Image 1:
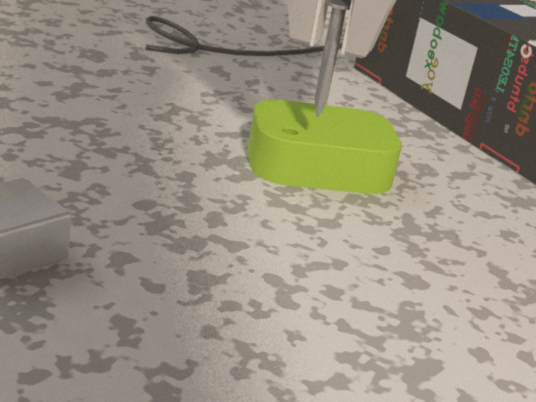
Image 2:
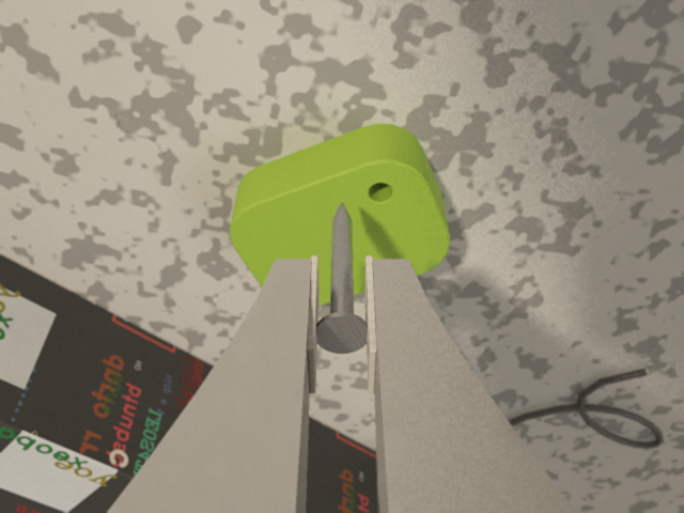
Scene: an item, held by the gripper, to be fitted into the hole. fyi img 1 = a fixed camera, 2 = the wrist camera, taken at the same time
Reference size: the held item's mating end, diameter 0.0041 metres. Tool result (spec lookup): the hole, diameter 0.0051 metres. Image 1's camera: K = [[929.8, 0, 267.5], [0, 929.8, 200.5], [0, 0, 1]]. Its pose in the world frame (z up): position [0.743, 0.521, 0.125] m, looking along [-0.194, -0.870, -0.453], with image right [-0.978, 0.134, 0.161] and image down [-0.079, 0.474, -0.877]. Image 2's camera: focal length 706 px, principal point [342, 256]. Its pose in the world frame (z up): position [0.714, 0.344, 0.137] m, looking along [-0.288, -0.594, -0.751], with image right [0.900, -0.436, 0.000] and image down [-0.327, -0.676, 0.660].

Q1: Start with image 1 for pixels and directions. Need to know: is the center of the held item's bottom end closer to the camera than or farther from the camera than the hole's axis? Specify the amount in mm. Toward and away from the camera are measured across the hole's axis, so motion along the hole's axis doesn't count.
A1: closer, 5 mm
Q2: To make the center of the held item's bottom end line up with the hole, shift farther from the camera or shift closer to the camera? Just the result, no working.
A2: farther
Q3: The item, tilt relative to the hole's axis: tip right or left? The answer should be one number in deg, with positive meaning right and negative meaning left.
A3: 0
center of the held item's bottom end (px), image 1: [317, 117]
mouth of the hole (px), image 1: [290, 130]
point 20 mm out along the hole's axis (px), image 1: [301, 70]
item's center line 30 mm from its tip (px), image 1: [336, 21]
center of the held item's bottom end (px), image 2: [341, 203]
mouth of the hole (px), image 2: [380, 193]
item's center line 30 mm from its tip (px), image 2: [341, 310]
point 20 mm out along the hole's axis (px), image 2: [384, 255]
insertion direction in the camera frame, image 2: [0.00, -0.66, 0.75]
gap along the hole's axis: 8 mm
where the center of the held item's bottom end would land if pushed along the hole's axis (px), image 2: [341, 180]
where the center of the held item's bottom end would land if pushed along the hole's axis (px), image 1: [312, 141]
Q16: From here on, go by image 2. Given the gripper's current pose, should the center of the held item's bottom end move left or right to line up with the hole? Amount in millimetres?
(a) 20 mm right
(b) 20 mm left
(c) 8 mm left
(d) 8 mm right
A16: d
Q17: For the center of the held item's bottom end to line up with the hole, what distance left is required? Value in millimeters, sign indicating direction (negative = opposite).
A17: -8
